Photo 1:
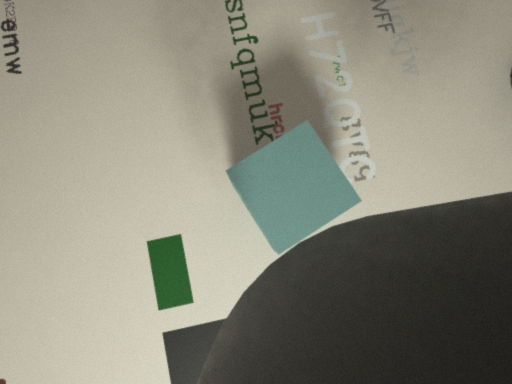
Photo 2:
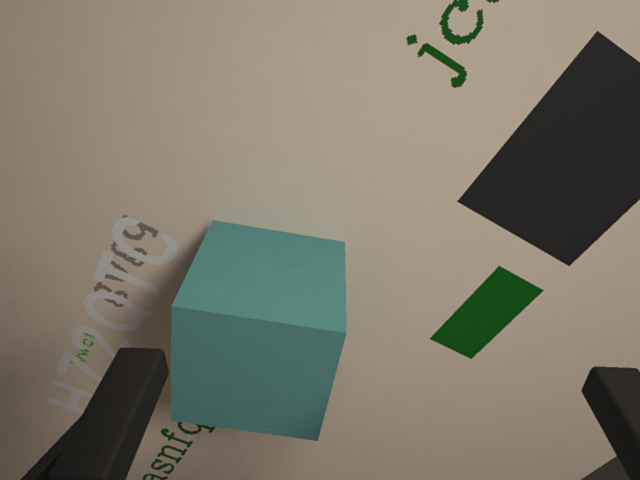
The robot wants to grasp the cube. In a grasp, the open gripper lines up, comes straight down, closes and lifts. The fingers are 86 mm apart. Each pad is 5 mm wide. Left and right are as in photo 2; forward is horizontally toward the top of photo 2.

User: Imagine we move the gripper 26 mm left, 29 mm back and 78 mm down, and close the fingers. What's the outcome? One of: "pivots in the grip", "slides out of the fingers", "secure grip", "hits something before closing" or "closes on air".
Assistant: secure grip

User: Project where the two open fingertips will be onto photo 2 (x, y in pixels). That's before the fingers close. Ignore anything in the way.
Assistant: [175, 264] and [400, 272]

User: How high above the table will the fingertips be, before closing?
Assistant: 16 mm

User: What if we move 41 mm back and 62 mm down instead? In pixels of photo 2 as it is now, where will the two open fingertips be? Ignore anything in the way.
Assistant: [239, 316] and [475, 325]

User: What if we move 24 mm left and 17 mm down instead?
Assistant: [91, 306] and [449, 320]

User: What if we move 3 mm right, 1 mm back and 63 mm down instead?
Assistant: [236, 220] and [505, 229]

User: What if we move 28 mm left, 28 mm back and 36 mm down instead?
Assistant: [130, 338] and [411, 350]

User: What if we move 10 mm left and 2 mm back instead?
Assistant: [120, 365] and [532, 382]

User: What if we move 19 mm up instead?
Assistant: [132, 443] and [635, 465]

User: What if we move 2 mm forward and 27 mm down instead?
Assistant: [199, 276] and [539, 289]
